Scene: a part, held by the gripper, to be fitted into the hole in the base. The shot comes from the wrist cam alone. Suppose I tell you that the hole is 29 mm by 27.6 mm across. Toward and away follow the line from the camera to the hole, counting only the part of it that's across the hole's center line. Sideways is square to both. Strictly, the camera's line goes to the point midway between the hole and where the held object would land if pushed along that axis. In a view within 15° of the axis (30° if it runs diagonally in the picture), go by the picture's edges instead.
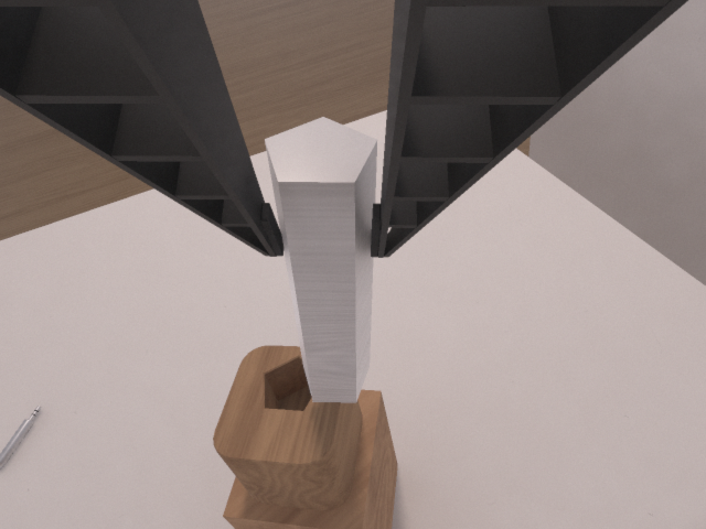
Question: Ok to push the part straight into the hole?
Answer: No. Tilt the part's upper end 6 degrees left and 8 degrees away from the camera, pivoting on its bottom. Roll it 8 degrees clockwise, as seen from its upper end. Move the part 19.4 mm left and 15.4 mm away from the camera. Then push it straight in.
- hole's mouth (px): (290, 384)
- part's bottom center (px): (335, 375)
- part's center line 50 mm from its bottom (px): (330, 304)
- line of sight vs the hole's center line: 36 degrees
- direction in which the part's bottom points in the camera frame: [0.01, 0.66, 0.75]
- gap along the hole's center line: 14.3 mm
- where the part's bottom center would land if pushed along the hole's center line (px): (342, 393)
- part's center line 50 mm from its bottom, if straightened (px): (309, 295)
